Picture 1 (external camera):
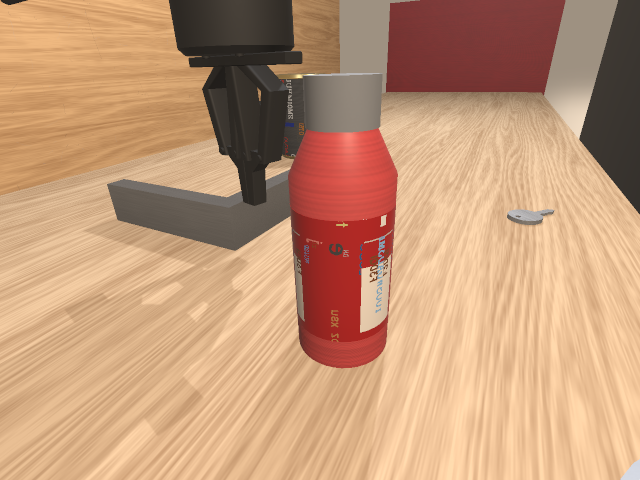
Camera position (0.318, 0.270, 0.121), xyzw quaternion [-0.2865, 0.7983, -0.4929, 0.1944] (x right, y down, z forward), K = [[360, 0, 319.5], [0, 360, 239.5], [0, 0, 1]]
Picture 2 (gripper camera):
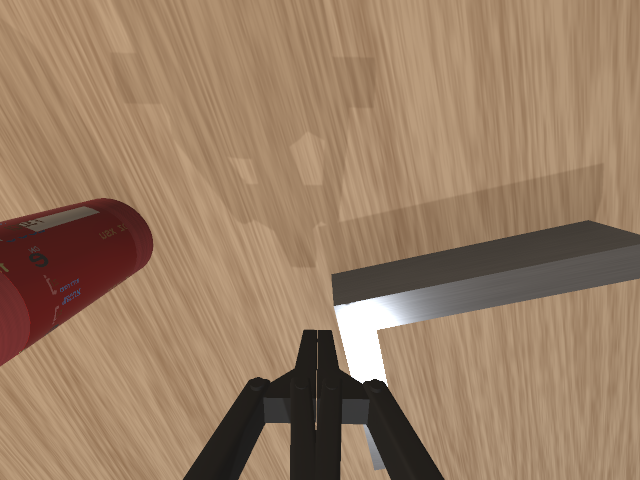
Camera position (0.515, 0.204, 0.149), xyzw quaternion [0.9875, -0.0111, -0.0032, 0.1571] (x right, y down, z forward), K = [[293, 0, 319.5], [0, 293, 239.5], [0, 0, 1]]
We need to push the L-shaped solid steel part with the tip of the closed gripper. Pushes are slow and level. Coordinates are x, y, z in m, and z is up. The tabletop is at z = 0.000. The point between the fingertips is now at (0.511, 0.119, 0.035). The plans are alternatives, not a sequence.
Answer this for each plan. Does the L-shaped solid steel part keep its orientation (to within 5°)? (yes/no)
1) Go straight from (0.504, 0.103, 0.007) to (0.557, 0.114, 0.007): yes
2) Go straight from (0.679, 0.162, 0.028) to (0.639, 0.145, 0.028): yes
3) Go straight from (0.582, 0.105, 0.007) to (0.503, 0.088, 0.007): no
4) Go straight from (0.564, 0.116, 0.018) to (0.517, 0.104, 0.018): yes
